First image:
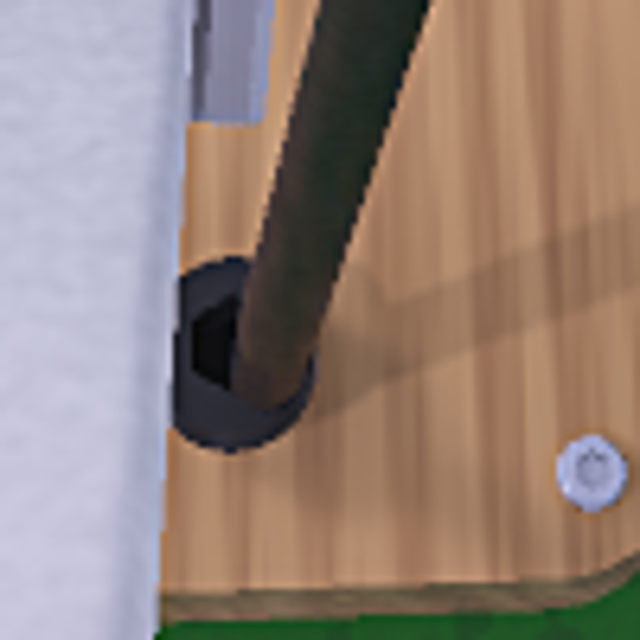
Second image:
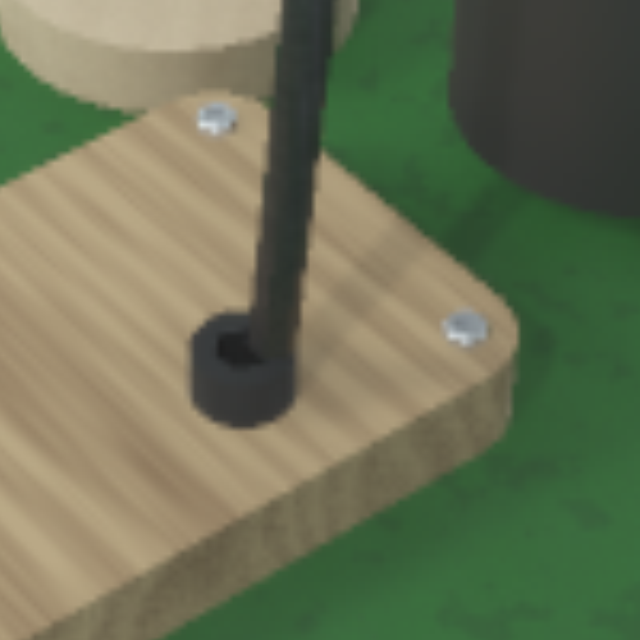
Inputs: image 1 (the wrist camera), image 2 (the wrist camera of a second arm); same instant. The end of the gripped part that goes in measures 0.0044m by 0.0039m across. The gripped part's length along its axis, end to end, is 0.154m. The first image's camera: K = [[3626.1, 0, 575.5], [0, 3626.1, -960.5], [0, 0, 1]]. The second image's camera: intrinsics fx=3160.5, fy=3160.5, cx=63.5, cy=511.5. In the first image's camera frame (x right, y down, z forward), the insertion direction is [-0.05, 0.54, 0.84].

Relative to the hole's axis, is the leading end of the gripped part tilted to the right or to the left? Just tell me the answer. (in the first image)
Left
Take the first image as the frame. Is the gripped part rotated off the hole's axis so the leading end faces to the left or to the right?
Left
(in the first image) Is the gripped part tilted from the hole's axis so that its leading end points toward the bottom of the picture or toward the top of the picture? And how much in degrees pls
0 deg
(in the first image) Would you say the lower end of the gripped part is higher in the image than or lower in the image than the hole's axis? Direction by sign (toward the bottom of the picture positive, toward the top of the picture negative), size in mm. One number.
1.6
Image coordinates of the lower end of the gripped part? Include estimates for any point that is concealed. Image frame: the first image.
[264, 372]
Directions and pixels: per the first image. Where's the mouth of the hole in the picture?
[231, 343]
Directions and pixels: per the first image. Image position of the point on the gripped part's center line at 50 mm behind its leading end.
[340, 117]
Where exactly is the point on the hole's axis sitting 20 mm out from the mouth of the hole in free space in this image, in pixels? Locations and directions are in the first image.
[221, 252]
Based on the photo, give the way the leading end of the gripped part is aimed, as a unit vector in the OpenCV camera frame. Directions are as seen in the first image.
[-0.14, 0.54, 0.83]
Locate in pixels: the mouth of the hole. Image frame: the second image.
[243, 347]
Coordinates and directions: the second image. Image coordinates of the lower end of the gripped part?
[272, 346]
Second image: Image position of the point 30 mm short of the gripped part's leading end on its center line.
[301, 70]
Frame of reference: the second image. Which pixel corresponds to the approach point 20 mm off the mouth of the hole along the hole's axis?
[244, 176]
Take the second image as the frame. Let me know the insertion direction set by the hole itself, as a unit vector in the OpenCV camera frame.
[0.04, 0.68, 0.73]
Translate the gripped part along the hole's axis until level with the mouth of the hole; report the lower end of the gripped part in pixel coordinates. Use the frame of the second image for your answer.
[272, 348]
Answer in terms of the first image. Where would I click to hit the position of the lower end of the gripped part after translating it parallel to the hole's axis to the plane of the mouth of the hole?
[265, 373]
